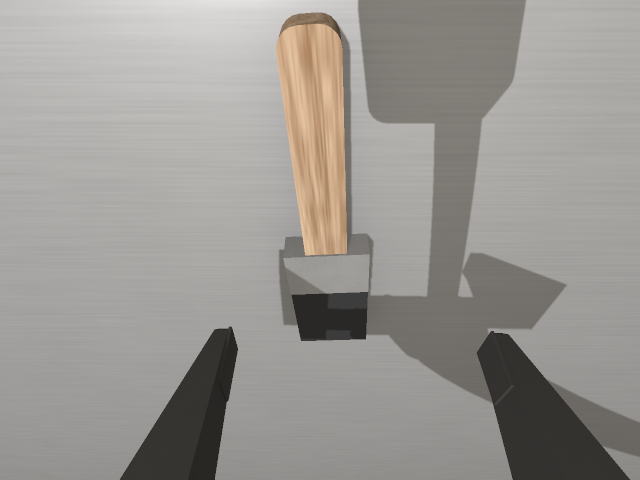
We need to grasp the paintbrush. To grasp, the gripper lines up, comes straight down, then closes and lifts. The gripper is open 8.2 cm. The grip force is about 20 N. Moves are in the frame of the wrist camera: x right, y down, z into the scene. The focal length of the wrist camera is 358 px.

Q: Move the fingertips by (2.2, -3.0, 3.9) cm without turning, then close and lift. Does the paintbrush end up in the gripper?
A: No.

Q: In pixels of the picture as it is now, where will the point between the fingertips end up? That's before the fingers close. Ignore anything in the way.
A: (399, 247)

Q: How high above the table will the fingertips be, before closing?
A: 0.7 cm
